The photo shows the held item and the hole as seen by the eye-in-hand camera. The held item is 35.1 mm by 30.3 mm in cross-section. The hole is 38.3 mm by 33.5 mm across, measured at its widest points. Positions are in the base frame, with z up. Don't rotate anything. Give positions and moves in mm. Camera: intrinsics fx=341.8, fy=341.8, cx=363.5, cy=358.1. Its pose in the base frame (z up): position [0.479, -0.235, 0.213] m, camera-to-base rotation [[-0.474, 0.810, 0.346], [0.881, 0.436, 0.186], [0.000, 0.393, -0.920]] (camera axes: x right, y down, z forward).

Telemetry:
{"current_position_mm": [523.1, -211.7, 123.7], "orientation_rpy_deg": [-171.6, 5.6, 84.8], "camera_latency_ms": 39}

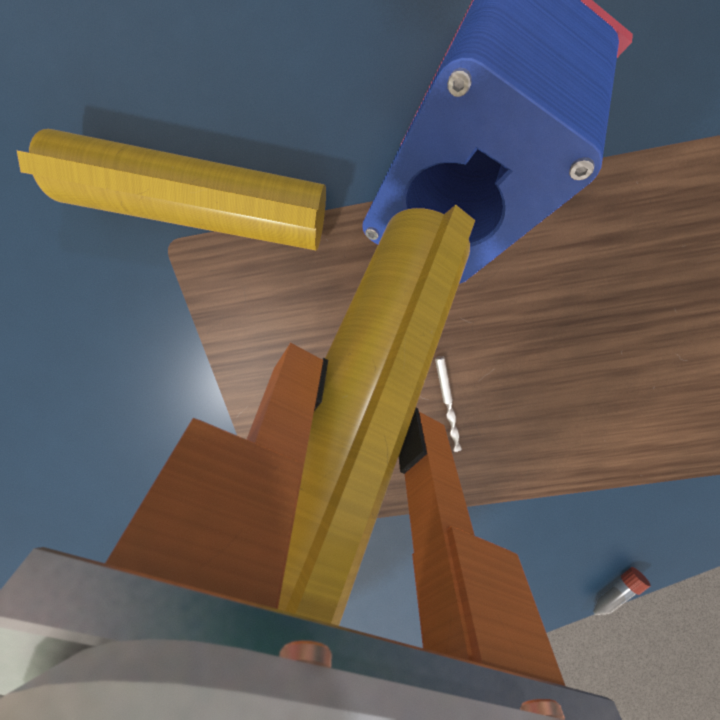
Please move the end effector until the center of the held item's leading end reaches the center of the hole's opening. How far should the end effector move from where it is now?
[-13.4, 2.4, -3.6]
